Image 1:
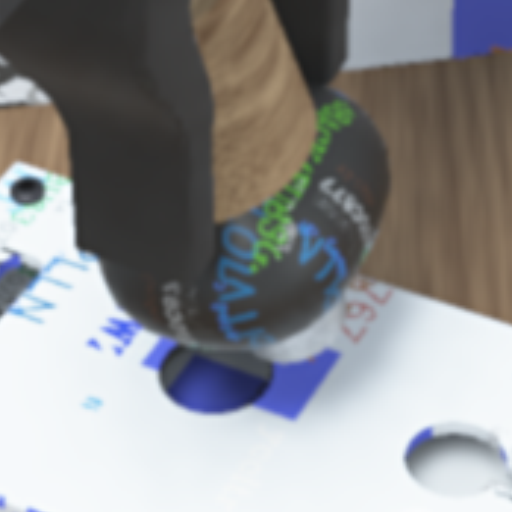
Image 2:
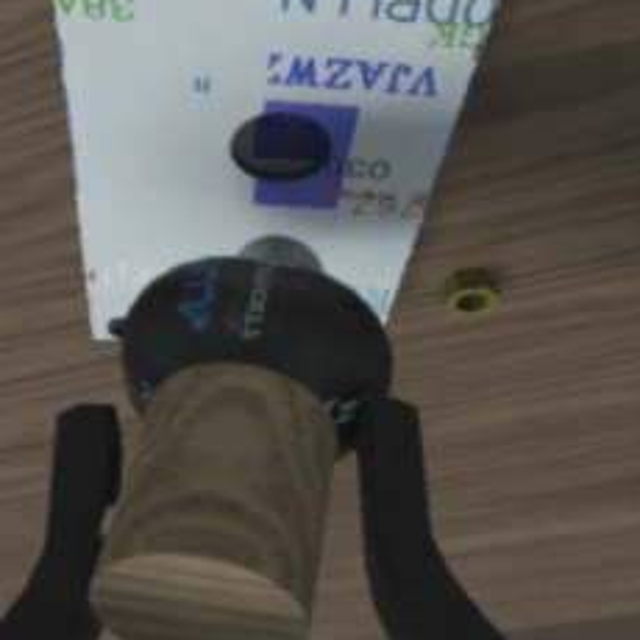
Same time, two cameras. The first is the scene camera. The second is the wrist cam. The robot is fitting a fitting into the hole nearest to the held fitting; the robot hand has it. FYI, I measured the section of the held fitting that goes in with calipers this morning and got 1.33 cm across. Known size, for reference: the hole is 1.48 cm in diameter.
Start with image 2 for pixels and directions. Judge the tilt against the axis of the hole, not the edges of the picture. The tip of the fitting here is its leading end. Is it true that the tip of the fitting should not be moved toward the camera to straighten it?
No
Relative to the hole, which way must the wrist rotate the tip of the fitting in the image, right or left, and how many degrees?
Left, 10 degrees
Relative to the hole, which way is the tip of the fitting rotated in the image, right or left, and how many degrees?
Right, 10 degrees
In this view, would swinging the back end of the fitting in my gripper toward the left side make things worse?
Yes
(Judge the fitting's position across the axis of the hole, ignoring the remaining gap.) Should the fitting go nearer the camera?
Yes
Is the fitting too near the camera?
No
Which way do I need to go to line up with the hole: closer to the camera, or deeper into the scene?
Closer to the camera.
